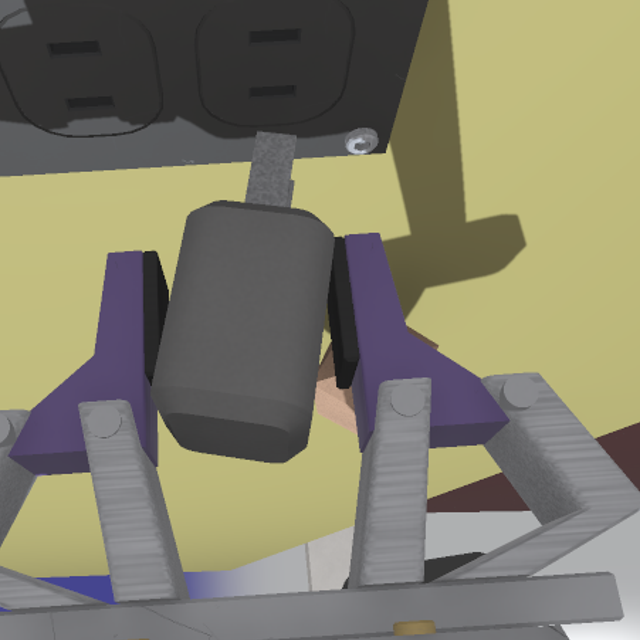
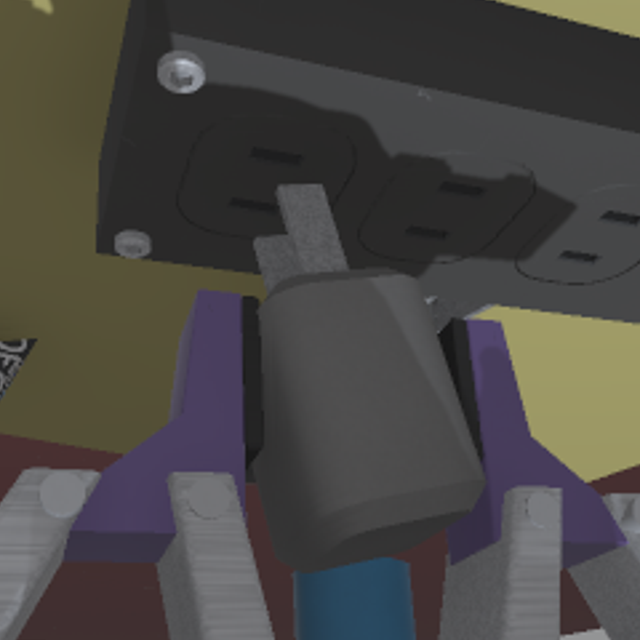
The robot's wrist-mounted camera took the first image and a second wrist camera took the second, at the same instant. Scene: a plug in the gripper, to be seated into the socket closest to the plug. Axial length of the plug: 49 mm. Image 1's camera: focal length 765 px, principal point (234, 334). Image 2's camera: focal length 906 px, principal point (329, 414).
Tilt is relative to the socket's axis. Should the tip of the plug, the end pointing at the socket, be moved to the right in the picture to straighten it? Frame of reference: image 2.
Yes
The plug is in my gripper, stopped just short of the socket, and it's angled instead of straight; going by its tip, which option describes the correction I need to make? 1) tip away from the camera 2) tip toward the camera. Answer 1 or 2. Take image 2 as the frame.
1
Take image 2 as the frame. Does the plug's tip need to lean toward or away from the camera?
It needs to lean away from the camera.
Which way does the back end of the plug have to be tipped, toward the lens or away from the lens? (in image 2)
Toward the lens
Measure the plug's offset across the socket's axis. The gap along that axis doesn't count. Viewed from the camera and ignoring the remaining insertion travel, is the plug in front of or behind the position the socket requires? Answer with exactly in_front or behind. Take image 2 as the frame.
in_front
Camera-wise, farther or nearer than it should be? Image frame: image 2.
Nearer
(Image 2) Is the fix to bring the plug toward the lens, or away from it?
Away from the lens, 8.5 mm.
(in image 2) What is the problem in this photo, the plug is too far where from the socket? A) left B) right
B
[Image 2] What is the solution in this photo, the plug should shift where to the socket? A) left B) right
A
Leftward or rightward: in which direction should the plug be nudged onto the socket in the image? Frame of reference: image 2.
Leftward
